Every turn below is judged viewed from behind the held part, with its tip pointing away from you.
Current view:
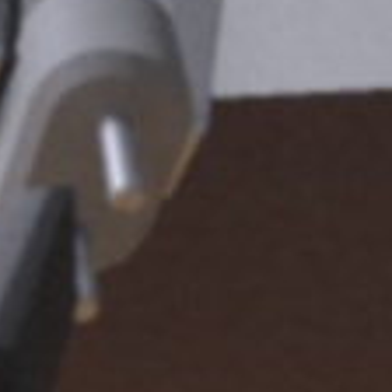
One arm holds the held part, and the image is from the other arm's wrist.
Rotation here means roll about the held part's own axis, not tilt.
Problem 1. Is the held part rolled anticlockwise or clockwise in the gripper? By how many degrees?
clockwise, 6 degrees
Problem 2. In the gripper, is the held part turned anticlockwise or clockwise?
clockwise
